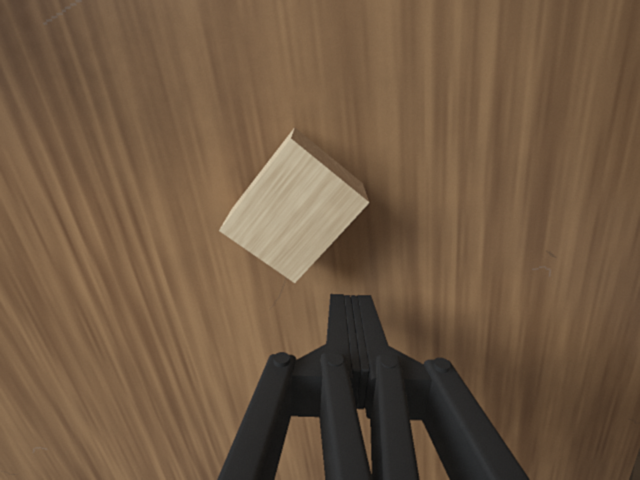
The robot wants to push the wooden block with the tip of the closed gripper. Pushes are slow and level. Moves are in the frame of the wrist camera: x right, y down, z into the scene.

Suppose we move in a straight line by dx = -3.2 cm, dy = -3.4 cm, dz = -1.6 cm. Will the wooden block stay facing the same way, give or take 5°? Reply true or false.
false

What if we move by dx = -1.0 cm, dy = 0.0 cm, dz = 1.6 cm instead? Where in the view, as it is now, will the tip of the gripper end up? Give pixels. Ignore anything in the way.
(322, 305)

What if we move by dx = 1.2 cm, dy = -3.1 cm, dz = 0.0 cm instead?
(380, 232)
